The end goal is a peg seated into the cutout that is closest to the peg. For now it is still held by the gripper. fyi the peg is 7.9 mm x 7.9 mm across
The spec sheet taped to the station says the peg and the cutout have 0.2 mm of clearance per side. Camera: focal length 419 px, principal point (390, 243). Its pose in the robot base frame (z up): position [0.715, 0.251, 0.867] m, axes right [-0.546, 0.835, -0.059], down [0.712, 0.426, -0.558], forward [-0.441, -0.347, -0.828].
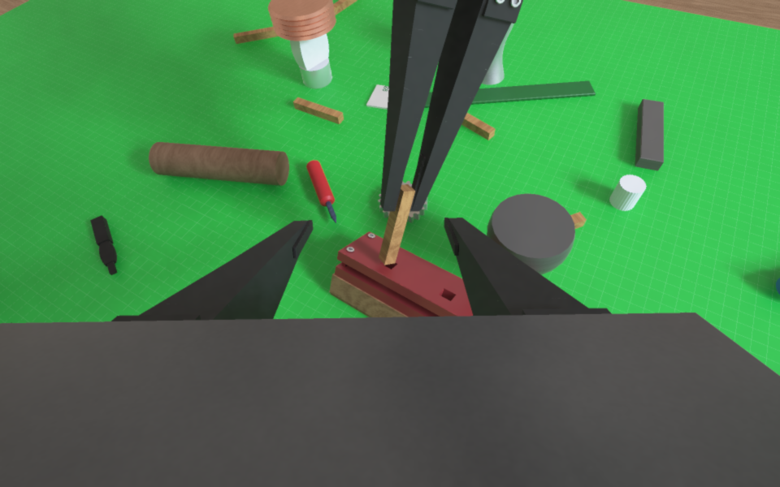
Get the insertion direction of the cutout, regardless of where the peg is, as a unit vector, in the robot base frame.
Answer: [0.46, 0.00, -0.89]

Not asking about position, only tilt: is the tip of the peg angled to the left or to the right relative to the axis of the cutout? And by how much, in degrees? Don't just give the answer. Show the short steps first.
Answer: Tip at (386, 260)
50 mm back along its center line: (405, 190)
If it were straight, that would be at (403, 190)
The difference has a component of 1.5 px to the right
At about 1.75 px/mm, that's 1.5 / 1.75 = 0.9 mm
Its back end leans asin(0.9 / 50) = 1° that way, so its tip points to the left
So: left, 1°

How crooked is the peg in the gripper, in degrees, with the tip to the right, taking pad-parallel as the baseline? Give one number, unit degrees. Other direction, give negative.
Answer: 0

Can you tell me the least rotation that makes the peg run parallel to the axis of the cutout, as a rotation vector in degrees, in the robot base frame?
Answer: [1, 0, 0]

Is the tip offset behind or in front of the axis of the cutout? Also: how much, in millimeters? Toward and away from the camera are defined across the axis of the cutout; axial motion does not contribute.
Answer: in front, 1.5 mm

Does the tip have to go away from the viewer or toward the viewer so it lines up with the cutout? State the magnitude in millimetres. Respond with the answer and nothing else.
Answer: away, 1.5 mm

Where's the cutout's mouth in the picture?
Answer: (389, 263)

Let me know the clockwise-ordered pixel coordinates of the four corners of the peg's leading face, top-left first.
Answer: (378, 257), (388, 255), (395, 263), (384, 264)

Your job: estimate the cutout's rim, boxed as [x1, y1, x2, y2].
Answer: [380, 258, 397, 269]

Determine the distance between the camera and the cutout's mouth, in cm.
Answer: 26.9 cm

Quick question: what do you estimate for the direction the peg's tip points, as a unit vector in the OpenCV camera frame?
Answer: [-0.21, 0.82, 0.54]

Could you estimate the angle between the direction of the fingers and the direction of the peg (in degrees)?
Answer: 0°

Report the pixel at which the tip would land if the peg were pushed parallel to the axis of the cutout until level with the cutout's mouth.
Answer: (385, 264)

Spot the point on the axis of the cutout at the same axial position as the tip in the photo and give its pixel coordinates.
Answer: (390, 259)

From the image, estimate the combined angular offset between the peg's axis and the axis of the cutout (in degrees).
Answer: 1°
